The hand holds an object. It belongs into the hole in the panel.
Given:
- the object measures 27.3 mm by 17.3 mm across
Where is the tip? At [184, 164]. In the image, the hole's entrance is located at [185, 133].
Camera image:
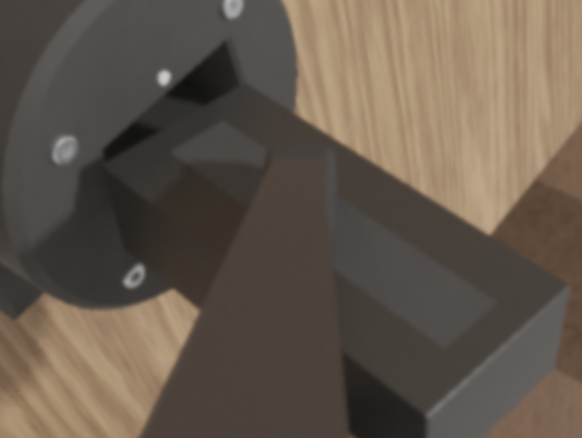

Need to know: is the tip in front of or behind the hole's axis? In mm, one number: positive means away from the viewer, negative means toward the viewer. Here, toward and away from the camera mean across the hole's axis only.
-3.5

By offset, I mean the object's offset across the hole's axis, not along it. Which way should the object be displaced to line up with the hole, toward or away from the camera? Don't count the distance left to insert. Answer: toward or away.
away

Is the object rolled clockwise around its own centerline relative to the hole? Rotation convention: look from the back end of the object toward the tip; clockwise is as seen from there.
yes

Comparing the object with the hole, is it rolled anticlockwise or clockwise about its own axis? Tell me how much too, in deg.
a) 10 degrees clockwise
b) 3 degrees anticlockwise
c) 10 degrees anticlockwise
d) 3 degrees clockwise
a

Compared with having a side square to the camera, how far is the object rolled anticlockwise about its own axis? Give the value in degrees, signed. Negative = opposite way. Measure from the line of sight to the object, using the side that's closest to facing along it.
-32

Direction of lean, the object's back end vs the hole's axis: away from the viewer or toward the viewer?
toward
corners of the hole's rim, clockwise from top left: [104, 151], [229, 41], [253, 118], [142, 225]
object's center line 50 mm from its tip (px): [420, 333]
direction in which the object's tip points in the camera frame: [-0.73, -0.48, 0.49]
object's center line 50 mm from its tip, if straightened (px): [445, 304]
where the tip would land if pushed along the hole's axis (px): [160, 151]
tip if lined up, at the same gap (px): [209, 146]
